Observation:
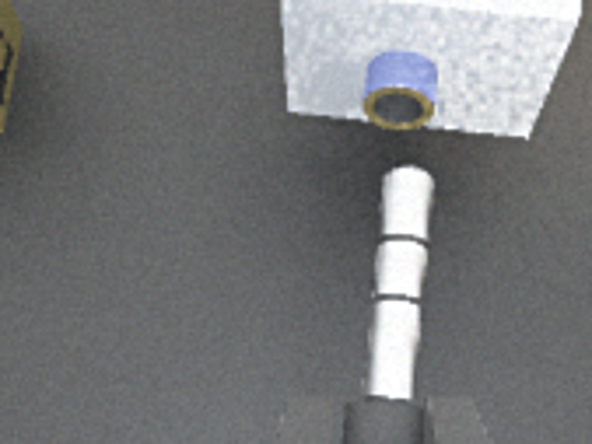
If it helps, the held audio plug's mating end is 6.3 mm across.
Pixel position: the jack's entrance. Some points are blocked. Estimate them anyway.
(398, 108)

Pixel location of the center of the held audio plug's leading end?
(409, 174)

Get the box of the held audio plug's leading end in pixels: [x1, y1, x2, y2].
[391, 166, 427, 182]

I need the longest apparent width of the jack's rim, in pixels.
51

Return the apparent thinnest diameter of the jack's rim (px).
30

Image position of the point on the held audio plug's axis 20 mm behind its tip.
(394, 329)

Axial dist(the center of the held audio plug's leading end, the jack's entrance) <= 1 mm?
No

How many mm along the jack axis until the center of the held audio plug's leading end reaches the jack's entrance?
9.6 mm

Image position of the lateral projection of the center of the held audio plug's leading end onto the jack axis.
(390, 177)

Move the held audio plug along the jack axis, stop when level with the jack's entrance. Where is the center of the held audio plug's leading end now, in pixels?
(416, 105)

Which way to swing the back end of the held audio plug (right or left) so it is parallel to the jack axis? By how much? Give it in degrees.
0.7° left

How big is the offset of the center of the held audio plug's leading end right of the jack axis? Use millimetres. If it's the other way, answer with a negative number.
2.3
